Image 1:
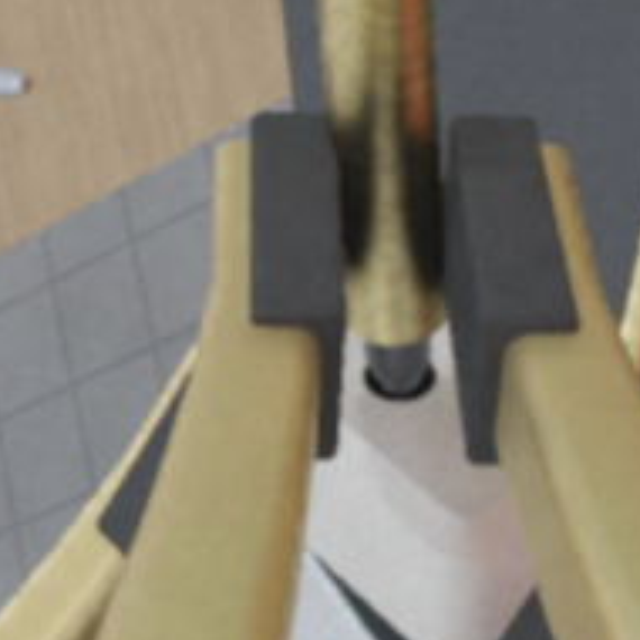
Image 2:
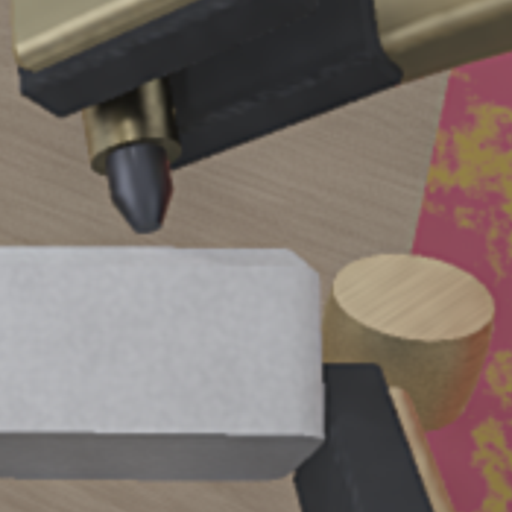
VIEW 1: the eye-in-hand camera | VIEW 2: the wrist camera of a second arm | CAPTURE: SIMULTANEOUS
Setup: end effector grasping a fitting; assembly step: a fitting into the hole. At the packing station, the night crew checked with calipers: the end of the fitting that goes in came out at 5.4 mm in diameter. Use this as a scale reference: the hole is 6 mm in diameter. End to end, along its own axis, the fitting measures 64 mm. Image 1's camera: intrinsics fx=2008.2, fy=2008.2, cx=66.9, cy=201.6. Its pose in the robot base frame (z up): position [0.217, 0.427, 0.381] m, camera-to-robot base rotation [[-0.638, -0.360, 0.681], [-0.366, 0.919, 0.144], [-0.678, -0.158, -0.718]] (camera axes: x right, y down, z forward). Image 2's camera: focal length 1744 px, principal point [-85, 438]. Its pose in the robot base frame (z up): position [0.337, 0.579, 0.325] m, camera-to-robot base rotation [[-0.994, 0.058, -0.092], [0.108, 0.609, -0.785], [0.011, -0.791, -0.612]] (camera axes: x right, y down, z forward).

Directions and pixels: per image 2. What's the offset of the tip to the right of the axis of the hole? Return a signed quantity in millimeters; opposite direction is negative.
3.1
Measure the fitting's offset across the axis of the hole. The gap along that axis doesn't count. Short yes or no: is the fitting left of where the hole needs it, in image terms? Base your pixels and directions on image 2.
No
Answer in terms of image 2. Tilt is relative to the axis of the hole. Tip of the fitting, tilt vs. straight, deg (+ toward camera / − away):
3°
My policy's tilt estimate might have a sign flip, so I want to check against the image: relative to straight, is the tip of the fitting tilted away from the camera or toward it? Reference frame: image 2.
The tip is tilted toward the camera.
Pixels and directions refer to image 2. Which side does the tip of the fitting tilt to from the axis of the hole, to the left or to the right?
right
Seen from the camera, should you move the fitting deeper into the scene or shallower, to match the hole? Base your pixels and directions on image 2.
Deeper
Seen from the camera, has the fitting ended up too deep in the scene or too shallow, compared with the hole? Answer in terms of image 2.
Too shallow
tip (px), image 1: [400, 383]
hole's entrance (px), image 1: [399, 375]
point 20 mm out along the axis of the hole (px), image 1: [396, 186]
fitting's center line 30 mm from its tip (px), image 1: [377, 42]
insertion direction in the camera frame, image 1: [0.12, 0.76, 0.64]
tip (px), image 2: [148, 228]
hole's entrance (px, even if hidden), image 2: [112, 270]
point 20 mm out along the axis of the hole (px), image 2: [110, 53]
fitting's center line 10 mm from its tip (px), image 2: [129, 122]
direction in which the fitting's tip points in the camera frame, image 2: [0.12, 0.96, -0.26]
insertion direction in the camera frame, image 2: [-0.02, 0.98, -0.19]
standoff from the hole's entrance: 3.0 mm
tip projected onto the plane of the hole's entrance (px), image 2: [148, 262]
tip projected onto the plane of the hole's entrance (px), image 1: [400, 410]
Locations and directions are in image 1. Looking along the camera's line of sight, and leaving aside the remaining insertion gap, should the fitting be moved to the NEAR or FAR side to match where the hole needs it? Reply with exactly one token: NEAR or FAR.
FAR
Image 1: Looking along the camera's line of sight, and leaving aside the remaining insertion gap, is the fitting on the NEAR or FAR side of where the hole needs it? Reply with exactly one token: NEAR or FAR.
NEAR
